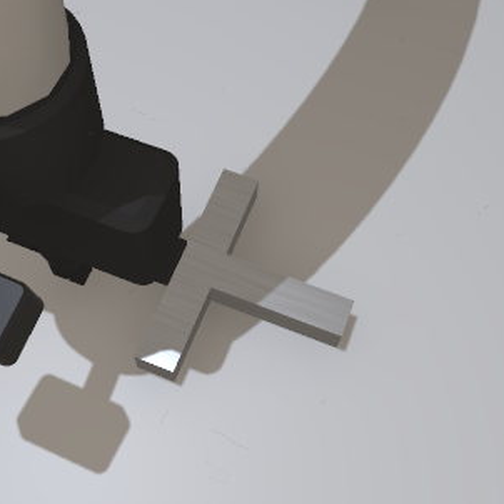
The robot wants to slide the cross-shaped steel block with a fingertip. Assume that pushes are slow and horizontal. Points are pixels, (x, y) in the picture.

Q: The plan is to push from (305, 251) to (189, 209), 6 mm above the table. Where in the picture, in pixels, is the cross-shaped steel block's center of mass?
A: (200, 270)

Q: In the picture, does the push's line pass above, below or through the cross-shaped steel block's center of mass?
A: Above it

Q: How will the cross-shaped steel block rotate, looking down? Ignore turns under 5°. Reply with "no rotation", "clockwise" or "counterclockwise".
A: counterclockwise
